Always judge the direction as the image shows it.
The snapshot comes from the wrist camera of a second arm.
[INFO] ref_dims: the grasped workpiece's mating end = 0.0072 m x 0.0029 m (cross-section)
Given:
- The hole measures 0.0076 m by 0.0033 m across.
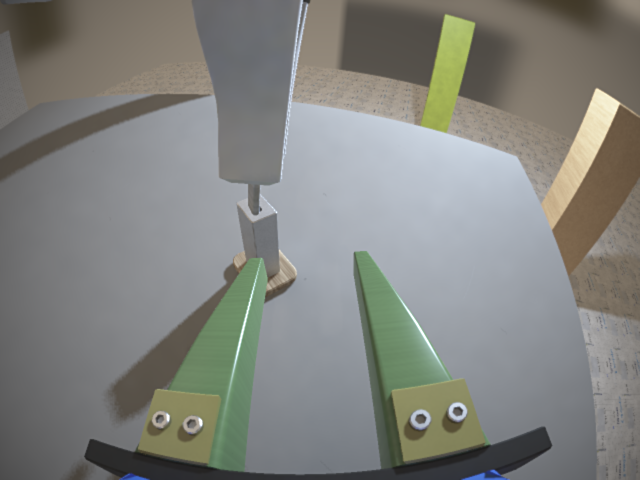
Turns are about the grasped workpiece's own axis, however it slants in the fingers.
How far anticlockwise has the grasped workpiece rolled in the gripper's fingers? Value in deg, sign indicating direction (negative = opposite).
+29.1

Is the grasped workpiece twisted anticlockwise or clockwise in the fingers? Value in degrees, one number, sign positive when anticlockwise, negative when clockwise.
+29.1
